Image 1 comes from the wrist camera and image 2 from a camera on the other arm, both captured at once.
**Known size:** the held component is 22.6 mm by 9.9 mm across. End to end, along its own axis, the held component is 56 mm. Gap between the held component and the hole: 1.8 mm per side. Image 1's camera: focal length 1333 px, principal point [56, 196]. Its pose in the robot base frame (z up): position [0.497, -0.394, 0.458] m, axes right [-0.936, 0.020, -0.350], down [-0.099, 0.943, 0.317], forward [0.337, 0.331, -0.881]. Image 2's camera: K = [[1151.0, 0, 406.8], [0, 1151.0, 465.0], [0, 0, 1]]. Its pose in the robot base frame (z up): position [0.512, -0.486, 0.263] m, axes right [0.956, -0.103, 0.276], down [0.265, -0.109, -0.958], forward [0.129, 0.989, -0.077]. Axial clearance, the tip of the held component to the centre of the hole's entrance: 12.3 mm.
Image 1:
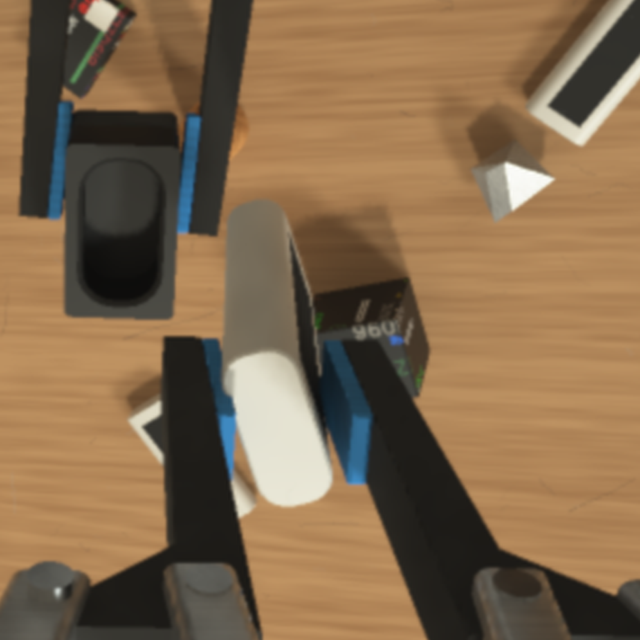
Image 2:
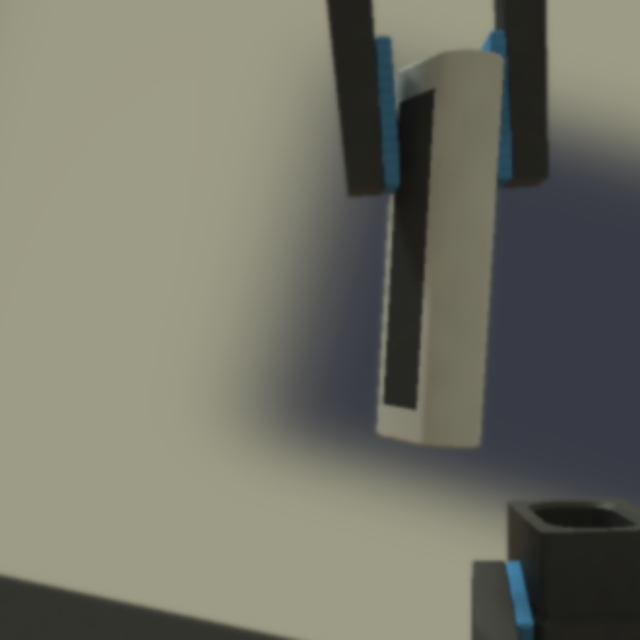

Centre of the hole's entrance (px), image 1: [120, 234]
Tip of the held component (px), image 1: [269, 262]
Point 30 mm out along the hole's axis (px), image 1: [118, 304]
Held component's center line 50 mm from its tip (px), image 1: [276, 405]
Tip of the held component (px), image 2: [426, 440]
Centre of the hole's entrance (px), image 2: [583, 513]
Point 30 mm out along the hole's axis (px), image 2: [583, 322]
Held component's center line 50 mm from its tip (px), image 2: [445, 109]
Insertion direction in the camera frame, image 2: [0.02, 0.99, 0.11]
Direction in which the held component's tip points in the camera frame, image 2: [-0.06, 0.99, 0.11]
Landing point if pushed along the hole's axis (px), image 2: [427, 518]
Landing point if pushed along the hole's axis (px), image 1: [263, 235]
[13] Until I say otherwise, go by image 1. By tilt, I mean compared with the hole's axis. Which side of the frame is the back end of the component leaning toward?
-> Left
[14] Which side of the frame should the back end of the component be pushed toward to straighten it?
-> Right
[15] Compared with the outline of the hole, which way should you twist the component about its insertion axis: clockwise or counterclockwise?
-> Twist it clockwise.
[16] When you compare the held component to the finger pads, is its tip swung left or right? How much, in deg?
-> Right, 6.9°
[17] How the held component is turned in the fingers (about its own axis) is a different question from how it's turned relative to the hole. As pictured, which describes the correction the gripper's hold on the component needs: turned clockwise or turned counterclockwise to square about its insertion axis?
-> It needs to be turned clockwise.
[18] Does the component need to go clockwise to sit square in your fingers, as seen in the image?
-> Yes
